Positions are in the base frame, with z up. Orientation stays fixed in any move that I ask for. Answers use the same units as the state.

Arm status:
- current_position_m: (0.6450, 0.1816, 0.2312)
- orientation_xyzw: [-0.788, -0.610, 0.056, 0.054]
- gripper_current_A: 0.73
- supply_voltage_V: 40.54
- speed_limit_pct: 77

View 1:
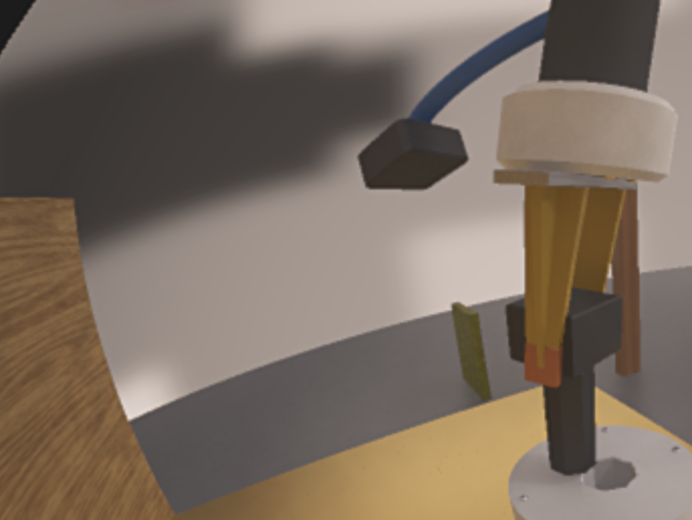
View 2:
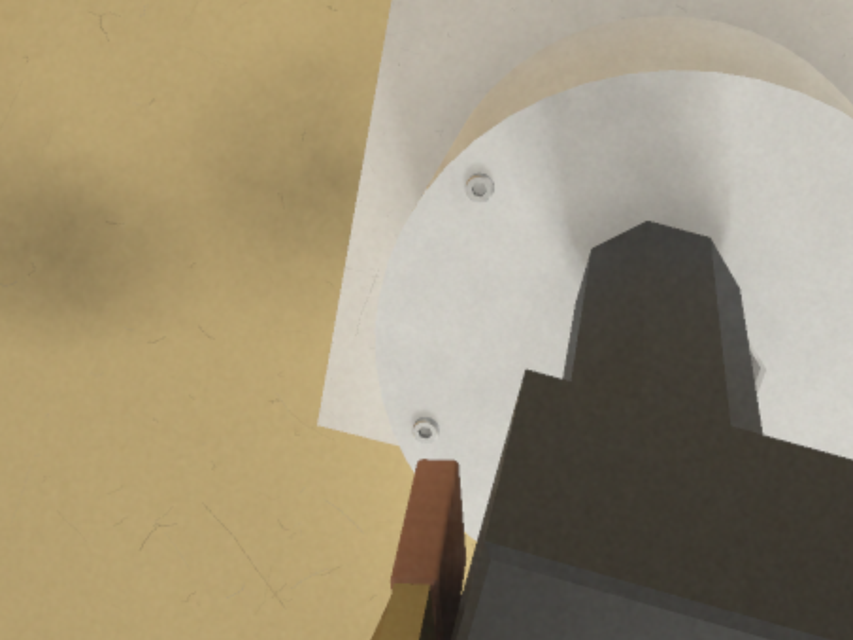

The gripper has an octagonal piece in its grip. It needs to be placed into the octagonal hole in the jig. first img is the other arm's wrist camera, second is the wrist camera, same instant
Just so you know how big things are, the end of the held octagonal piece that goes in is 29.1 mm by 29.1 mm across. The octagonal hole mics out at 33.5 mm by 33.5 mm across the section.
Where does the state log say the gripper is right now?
(0.6450, 0.1816, 0.2312)
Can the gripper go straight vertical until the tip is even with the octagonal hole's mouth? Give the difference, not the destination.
(0.0000, 0.0000, -0.0083)
